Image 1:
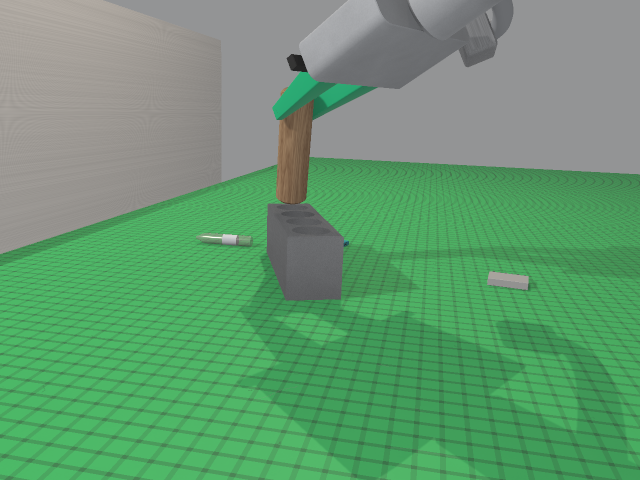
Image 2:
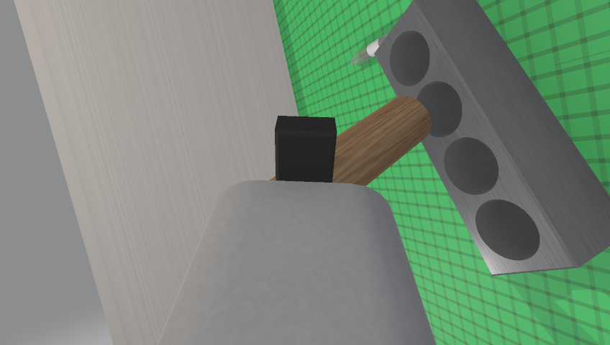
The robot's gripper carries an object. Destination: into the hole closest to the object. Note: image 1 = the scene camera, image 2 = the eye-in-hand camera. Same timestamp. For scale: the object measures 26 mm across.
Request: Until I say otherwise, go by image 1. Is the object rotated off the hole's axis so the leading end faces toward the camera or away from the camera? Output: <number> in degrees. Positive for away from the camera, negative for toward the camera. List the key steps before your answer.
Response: If it were straight, the object would be seen about 81° from end-on
It's seen about 64° from end-on
Its back end leans 81 - 64 = 17° toward the camera, so its leading end points away from the camera
So: 17
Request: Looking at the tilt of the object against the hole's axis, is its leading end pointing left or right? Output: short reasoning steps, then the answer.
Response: Leading end at (291, 198)
50 mm back along its center line: (294, 142)
If it were straight, that would be at (292, 139)
The difference has a component of 2.1 px right
At about 1.22 px/mm, that's 2.1 / 1.22 = 1.7 mm
Its back end leans asin(1.7 / 50) = 2° that way, so its leading end points left
So: left
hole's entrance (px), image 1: (297, 214)
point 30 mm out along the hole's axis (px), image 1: (298, 179)
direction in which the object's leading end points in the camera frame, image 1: [-0.08, 0.86, 0.51]
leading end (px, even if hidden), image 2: (410, 117)
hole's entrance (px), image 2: (437, 109)
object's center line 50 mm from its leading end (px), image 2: (345, 164)
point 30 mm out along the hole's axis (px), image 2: (393, 120)
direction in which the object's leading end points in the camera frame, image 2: [0.74, -0.49, 0.46]
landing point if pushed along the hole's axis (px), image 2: (428, 113)
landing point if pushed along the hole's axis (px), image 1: (290, 213)
